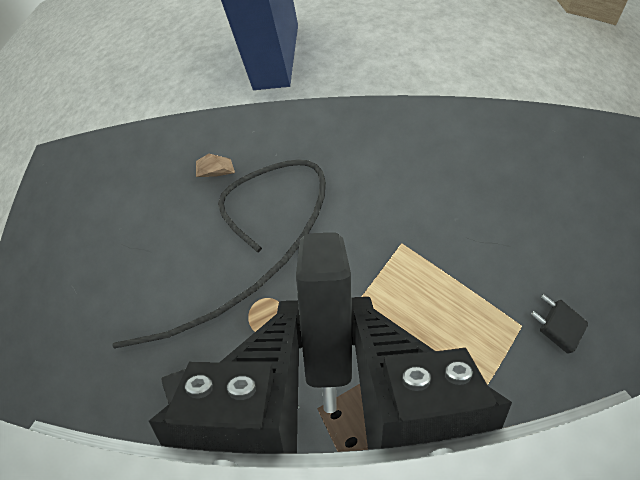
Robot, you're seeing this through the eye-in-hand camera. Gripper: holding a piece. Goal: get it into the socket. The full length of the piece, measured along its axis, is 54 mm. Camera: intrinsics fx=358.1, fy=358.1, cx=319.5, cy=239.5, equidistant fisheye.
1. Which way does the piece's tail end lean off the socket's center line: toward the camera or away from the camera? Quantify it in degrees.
12° toward
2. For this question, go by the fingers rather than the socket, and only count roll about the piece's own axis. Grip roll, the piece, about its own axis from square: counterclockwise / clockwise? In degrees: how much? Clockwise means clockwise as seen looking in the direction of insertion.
0°
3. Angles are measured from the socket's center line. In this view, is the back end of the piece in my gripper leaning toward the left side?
No
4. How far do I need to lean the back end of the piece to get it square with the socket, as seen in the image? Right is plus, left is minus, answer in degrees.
-20°
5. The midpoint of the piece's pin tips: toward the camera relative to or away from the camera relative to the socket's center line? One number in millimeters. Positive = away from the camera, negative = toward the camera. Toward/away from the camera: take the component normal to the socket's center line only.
-4.4
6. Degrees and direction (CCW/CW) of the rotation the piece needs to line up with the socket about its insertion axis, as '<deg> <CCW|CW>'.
17 CCW
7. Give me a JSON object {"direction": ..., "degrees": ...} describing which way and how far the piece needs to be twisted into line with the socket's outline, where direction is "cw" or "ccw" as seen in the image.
{"direction": "ccw", "degrees": 17}
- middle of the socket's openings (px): (343, 427)
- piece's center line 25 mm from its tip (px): (326, 333)
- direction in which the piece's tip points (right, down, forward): [0.05, 0.94, 0.34]
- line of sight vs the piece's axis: 46°
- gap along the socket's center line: 23.3 mm
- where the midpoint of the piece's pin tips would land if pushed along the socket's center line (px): (354, 429)
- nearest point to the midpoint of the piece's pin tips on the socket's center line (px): (317, 389)
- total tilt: 23°
